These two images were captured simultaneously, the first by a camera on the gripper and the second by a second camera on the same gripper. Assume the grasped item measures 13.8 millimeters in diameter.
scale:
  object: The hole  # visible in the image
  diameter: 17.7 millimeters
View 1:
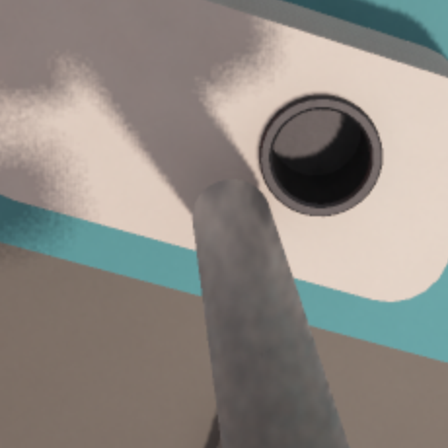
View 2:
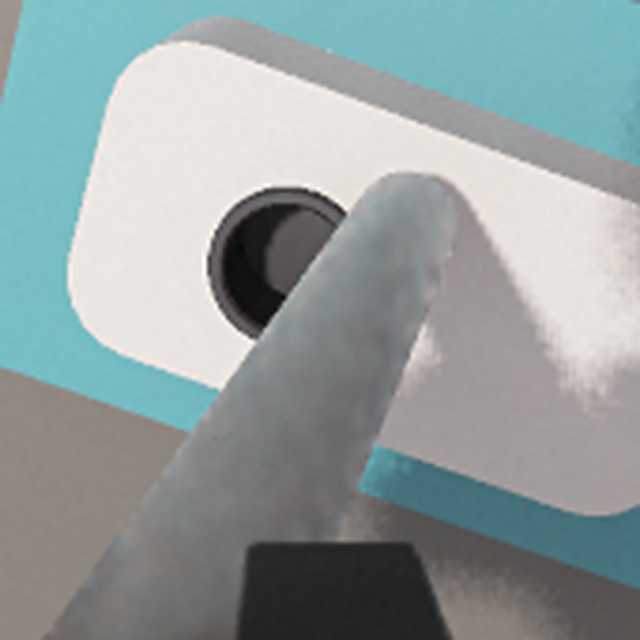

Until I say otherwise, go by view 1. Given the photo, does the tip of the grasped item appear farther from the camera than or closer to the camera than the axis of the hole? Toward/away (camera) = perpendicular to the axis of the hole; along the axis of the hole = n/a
Farther
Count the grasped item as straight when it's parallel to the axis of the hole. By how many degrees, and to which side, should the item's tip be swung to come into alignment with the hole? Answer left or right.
5 degrees, right
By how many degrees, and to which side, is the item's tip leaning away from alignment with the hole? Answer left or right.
5 degrees, left
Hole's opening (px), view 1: x=321, y=158
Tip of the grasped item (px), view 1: x=231, y=217
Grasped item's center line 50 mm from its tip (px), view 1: x=258, y=332
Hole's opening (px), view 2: x=287, y=271
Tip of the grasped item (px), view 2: x=405, y=225
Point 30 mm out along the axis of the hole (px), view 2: x=258, y=337
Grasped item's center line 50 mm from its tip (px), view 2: x=342, y=340
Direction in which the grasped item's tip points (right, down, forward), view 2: [0.17, -0.45, 0.88]
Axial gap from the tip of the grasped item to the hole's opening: 6.8 mm
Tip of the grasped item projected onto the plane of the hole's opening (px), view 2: x=407, y=213
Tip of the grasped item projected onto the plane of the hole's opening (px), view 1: x=232, y=205
